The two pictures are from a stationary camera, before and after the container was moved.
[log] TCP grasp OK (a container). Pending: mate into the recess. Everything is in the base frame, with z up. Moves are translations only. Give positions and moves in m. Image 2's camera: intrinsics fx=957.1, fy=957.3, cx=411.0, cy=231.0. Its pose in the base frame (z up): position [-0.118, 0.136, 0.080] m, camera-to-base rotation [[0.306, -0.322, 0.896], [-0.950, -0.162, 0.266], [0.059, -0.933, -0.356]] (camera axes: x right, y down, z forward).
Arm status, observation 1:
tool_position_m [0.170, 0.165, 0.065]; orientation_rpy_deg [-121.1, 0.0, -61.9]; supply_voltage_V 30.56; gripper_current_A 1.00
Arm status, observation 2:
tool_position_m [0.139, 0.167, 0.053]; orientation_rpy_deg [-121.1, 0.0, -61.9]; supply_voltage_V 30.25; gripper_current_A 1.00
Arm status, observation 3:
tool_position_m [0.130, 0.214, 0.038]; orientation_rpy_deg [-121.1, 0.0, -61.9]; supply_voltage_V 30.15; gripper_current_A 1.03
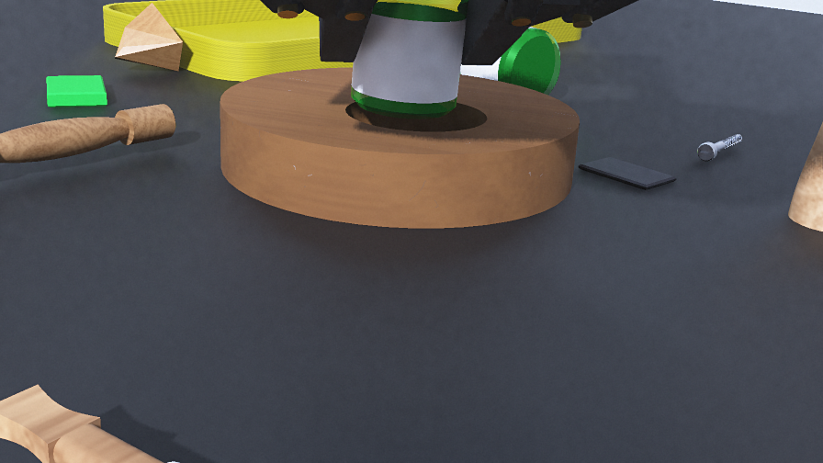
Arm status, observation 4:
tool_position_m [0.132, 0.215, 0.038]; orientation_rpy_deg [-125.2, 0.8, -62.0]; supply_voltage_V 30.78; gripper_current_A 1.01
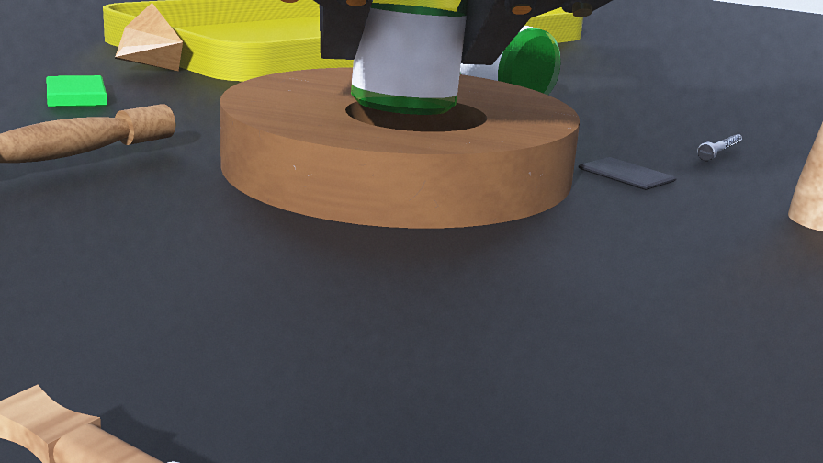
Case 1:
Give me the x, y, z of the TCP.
[0.132, 0.215, 0.038]

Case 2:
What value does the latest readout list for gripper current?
1.01 A
